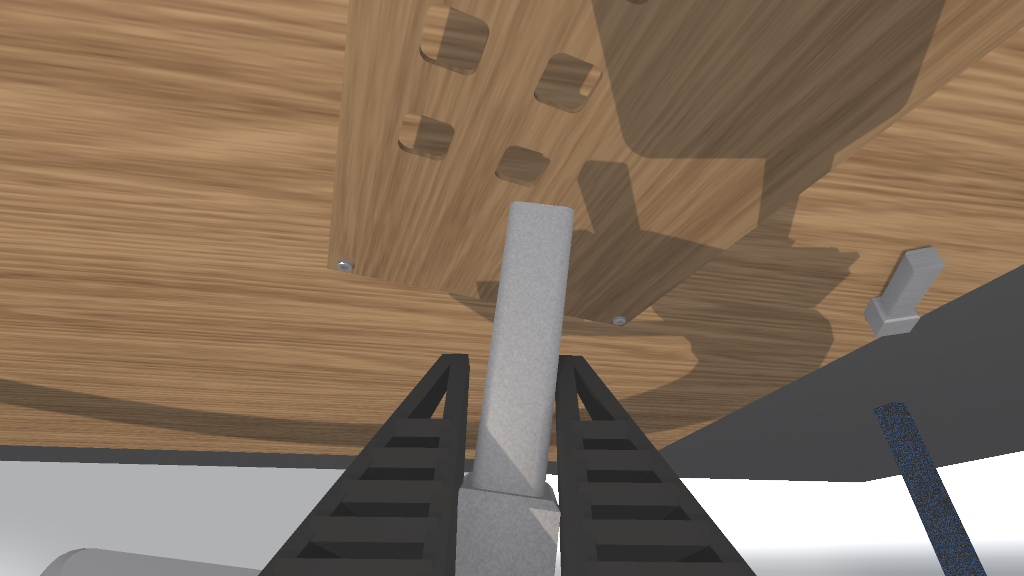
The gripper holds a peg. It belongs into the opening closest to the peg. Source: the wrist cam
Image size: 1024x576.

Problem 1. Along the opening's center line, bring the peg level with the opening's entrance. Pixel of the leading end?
(535, 89)

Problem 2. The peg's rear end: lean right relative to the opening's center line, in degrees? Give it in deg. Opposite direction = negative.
-10

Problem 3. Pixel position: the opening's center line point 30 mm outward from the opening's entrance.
(579, 191)

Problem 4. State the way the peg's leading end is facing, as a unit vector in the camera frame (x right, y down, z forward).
[0.13, -0.97, 0.23]

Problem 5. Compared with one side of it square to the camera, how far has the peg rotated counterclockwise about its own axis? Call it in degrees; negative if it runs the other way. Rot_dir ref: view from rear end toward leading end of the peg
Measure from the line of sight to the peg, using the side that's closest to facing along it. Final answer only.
0

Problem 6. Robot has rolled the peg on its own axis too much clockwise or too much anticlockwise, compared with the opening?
anticlockwise

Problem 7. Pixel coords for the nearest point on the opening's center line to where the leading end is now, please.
(581, 212)

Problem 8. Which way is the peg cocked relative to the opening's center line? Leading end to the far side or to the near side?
Near side

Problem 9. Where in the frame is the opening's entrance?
(567, 85)

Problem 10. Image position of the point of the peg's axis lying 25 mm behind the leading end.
(522, 367)

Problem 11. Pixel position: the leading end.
(541, 216)

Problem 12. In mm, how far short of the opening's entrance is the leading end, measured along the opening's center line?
34.7 mm

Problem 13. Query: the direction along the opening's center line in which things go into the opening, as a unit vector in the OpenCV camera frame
[0.00, -0.85, 0.53]
